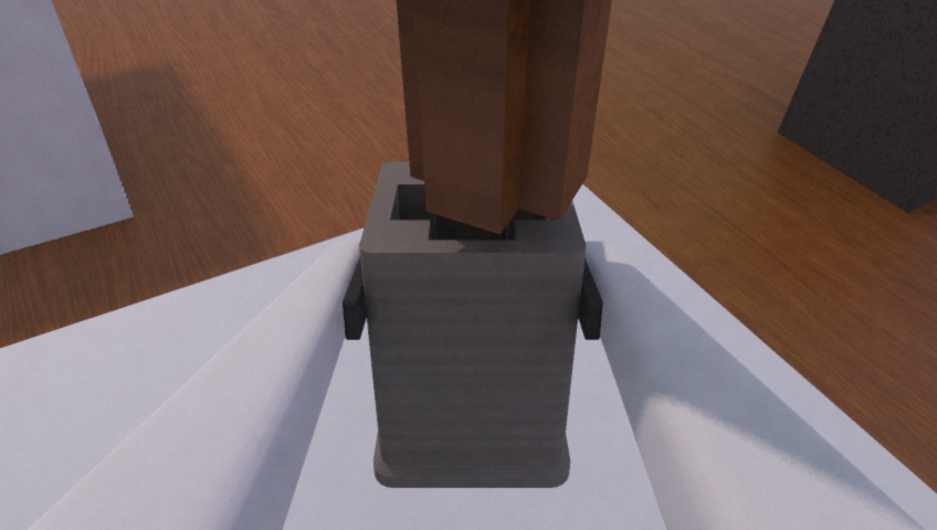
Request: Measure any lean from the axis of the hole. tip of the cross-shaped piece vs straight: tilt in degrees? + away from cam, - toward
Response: +11°
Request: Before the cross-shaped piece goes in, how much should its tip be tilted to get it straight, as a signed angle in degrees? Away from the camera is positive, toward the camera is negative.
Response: -11°
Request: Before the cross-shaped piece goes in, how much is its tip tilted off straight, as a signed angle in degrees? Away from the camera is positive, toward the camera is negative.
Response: +11°
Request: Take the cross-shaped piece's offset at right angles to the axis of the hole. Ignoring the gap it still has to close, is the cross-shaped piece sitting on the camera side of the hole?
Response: Yes
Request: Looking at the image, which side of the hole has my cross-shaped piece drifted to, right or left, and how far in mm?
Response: Right, 4.3 mm
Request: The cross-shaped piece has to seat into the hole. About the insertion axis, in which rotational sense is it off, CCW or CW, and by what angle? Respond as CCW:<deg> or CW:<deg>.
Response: CW:27
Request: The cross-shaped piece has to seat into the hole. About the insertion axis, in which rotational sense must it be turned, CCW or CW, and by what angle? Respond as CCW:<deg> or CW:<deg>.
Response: CCW:27
